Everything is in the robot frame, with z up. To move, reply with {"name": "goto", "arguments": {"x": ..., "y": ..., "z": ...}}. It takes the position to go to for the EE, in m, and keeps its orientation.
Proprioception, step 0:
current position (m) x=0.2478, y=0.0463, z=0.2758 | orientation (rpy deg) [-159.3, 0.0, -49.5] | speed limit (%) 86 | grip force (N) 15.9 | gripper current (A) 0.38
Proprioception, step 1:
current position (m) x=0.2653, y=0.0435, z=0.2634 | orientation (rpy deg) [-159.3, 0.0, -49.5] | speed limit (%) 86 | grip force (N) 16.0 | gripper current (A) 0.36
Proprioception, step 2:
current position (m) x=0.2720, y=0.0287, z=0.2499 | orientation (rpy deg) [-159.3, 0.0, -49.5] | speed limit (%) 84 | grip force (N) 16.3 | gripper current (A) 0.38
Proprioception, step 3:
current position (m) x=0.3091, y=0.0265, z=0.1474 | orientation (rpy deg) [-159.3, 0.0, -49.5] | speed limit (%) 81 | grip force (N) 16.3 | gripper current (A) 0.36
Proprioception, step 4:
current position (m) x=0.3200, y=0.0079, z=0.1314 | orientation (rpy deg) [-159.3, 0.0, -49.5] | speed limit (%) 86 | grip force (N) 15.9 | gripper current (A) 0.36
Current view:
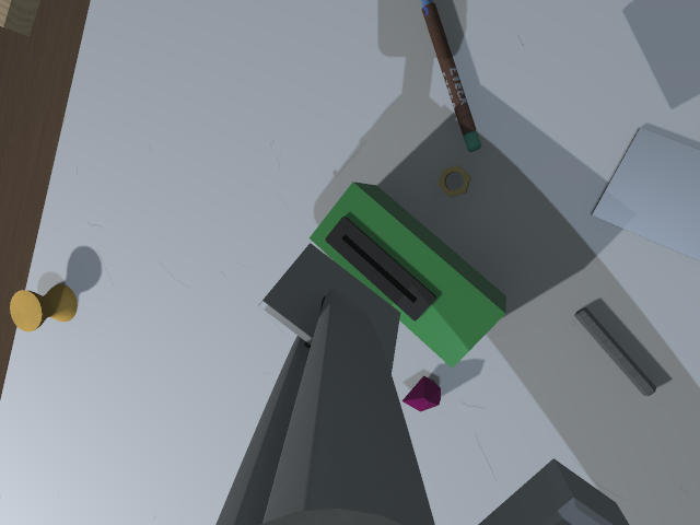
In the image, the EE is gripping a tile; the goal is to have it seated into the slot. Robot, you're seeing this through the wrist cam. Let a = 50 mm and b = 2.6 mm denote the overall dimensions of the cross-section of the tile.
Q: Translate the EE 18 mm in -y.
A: {"name": "goto", "arguments": {"x": 0.3200, "y": -0.0101, "z": 0.1314}}
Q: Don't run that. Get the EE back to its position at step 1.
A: {"name": "goto", "arguments": {"x": 0.2653, "y": 0.0435, "z": 0.2634}}
